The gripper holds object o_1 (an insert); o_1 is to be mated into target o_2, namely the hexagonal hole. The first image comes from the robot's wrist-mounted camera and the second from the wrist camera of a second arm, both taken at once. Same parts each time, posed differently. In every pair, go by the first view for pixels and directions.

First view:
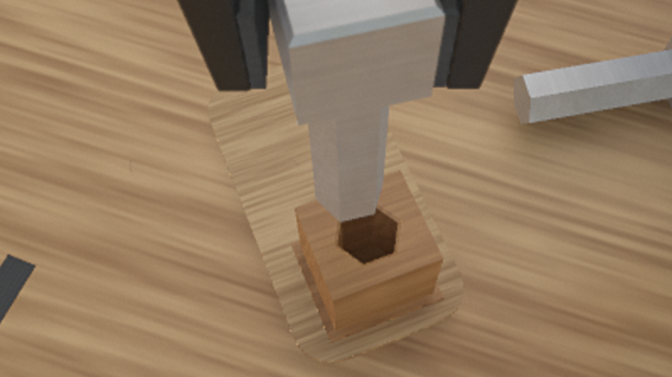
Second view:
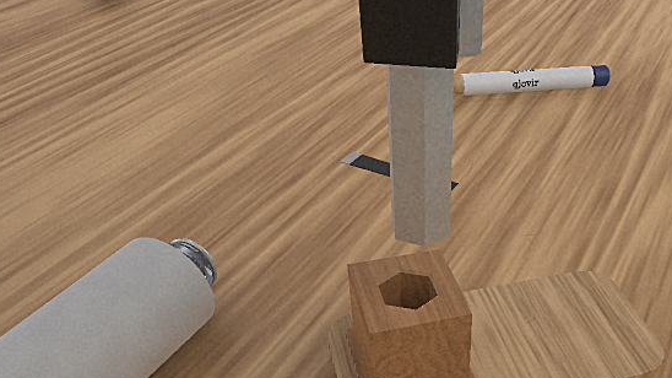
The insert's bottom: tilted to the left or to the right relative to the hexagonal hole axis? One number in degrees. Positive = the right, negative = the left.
0.0
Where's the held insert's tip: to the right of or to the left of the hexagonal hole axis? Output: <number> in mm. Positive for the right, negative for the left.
-4.1
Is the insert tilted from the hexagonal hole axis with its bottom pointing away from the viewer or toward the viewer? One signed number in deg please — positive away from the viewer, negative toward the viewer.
0.0
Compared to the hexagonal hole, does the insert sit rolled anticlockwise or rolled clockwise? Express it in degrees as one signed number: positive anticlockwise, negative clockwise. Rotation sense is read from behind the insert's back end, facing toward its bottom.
-7.7
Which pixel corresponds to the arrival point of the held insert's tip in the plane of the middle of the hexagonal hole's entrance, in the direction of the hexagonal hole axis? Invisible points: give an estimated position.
x=349, y=221
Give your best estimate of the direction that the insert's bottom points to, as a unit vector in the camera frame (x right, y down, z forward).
[0.01, 0.38, 0.92]

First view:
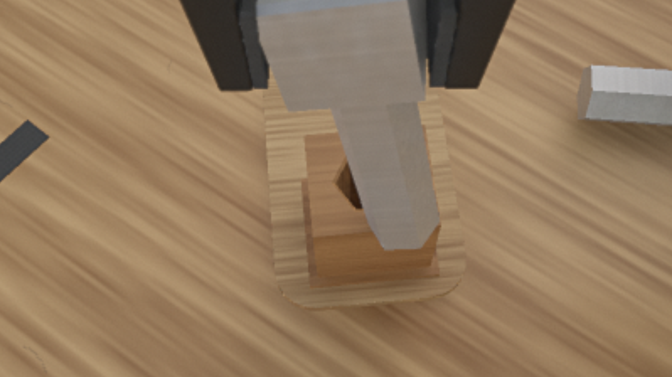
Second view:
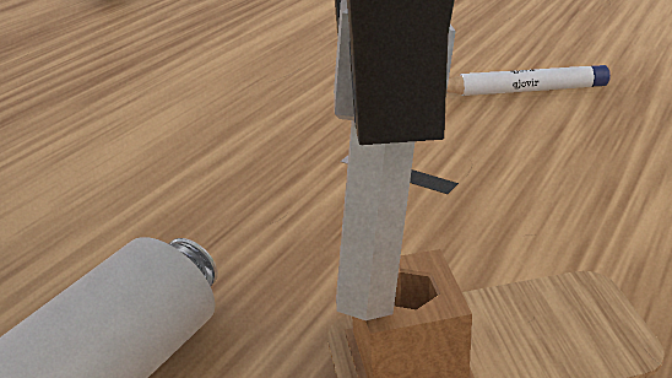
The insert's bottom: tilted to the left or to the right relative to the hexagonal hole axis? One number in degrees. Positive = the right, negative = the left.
12.6
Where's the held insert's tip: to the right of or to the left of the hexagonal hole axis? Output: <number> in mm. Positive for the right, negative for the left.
7.6
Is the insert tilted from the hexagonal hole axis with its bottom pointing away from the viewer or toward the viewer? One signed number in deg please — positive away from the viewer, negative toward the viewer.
-8.8
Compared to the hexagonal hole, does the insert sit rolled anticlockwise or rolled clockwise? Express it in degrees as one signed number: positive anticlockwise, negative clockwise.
-9.7
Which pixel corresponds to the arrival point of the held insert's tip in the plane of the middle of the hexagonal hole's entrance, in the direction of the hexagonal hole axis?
x=403, y=226
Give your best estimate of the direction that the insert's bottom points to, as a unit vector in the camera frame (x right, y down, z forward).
[0.21, 0.53, 0.82]

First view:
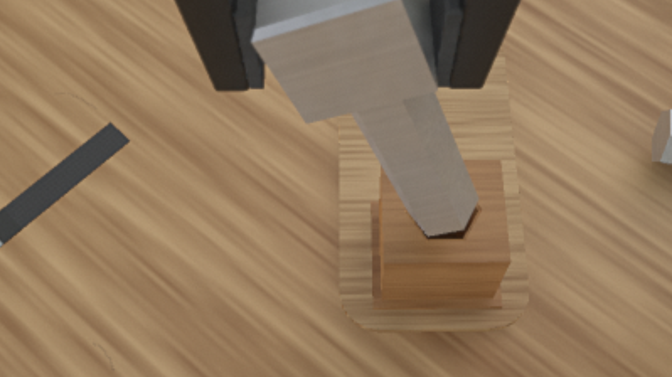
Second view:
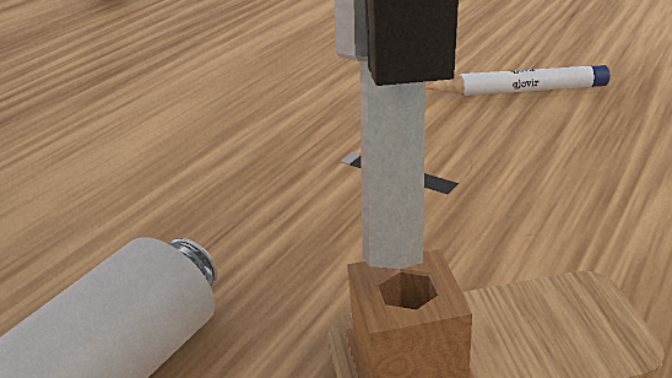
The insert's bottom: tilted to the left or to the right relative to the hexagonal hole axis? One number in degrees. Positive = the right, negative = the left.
20.6
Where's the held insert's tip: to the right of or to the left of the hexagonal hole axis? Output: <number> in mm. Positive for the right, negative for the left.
-0.3
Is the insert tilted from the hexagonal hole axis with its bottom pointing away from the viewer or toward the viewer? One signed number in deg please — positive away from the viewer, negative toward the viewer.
-1.5
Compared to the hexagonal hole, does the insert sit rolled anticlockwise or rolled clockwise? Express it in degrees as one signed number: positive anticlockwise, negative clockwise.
1.3
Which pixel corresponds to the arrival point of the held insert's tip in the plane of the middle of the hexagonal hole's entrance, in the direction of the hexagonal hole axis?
x=439, y=223
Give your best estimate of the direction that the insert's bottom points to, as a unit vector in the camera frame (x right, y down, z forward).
[0.36, 0.46, 0.81]

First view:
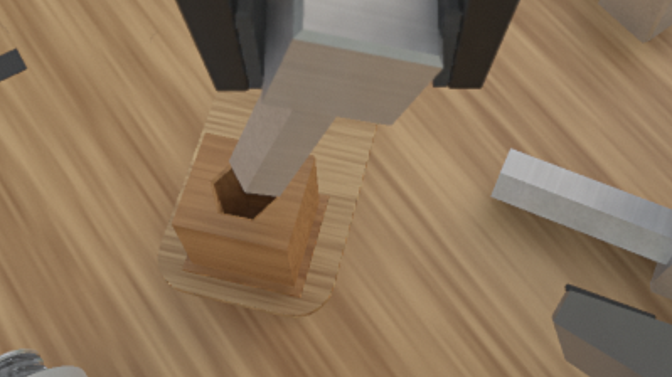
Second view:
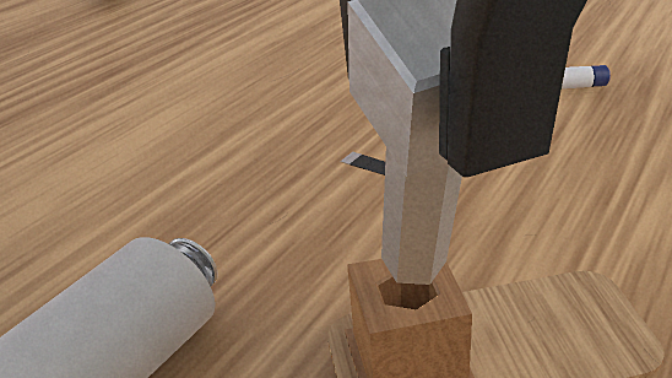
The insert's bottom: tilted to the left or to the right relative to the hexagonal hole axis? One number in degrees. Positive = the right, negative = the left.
-17.0
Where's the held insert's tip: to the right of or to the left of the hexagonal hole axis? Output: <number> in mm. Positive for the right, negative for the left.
5.2
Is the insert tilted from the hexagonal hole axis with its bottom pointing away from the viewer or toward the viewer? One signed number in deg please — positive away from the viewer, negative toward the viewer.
10.8
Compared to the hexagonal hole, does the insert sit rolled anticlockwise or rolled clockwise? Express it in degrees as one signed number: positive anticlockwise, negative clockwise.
14.2
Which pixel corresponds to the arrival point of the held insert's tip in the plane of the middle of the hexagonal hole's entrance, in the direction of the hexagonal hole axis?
x=269, y=194
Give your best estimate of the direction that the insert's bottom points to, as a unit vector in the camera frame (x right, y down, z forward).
[-0.32, 0.27, 0.91]
